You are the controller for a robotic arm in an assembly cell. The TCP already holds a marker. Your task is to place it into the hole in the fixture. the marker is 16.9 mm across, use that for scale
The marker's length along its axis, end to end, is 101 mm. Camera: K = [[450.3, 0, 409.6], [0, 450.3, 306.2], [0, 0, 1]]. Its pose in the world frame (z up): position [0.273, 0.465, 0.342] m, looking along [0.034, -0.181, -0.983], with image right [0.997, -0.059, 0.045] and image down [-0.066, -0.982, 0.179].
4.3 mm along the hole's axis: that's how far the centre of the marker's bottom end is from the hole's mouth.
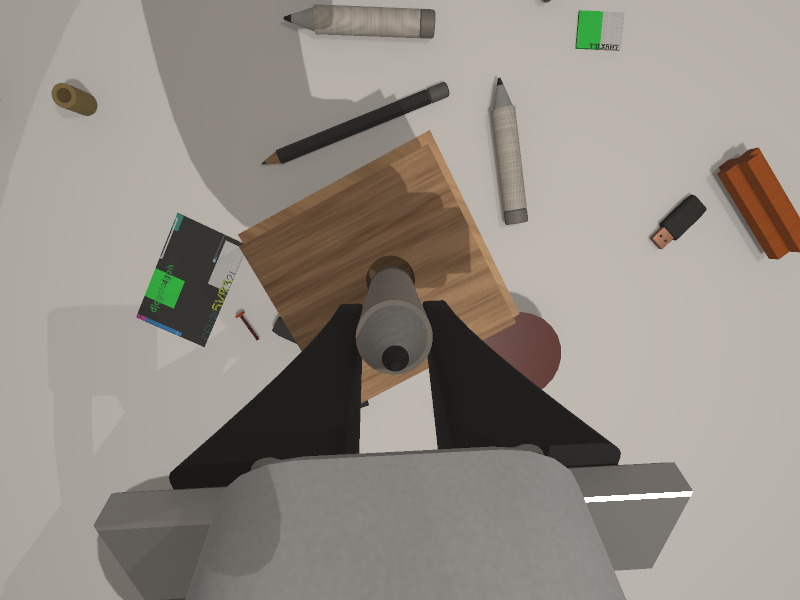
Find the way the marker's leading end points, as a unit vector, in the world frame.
[0.00, 0.00, -1.00]
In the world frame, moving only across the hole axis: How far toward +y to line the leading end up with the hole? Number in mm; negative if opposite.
2.5
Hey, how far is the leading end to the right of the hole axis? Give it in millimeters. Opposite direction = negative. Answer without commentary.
0.4
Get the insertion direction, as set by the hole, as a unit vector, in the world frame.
[0.00, 0.00, -1.00]
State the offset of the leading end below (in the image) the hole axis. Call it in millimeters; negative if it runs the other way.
2.5
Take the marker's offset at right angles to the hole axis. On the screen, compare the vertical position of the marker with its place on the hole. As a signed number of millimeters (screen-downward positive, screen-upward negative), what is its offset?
+2.5 mm
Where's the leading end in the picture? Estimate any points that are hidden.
[391, 287]
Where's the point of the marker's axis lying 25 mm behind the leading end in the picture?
[392, 297]
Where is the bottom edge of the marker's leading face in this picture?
[391, 306]
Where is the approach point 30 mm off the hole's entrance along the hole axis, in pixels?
[390, 290]
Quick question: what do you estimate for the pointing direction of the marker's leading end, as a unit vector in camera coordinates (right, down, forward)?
[-0.05, -0.18, 0.98]
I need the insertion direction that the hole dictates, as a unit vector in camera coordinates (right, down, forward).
[-0.04, -0.18, 0.98]
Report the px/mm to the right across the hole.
2.5
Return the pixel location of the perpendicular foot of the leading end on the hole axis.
[390, 281]
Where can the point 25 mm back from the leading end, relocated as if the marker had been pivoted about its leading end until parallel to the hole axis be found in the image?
[392, 297]
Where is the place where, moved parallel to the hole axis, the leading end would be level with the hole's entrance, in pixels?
[391, 286]
